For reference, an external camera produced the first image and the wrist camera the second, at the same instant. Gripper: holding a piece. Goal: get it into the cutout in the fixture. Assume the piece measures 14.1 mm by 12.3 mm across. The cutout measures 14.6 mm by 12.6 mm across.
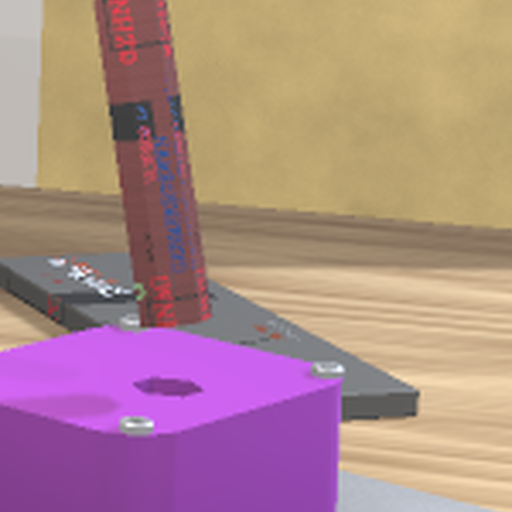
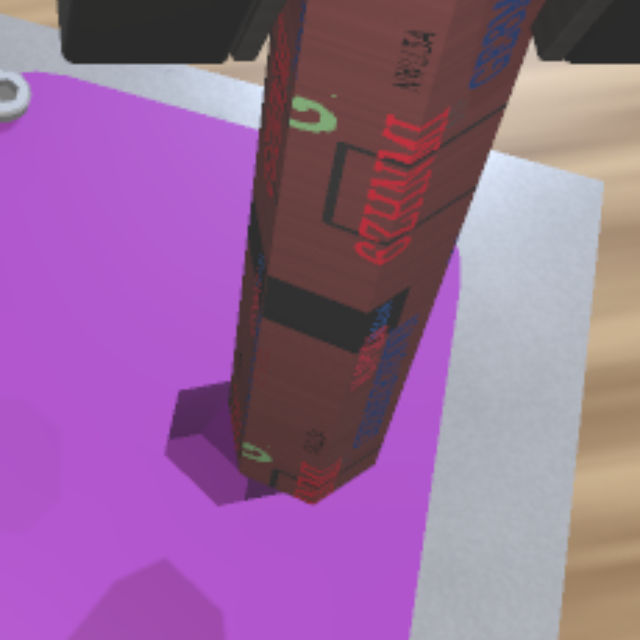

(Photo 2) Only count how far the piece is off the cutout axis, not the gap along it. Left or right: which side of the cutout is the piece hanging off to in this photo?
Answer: right
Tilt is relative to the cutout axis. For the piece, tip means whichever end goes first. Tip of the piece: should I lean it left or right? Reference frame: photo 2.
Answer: Left.
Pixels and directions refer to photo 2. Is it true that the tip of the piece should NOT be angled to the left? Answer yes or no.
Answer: no
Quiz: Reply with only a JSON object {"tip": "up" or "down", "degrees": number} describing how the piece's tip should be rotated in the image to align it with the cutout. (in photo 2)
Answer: {"tip": "up", "degrees": 3}
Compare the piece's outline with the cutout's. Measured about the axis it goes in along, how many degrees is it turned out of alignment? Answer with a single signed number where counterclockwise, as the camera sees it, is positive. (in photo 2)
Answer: +19 degrees
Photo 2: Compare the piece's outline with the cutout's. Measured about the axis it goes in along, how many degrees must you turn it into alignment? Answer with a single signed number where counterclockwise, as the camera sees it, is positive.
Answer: -19 degrees
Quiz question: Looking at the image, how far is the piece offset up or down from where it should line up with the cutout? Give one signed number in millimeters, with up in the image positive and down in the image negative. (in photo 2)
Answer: -3.6 mm
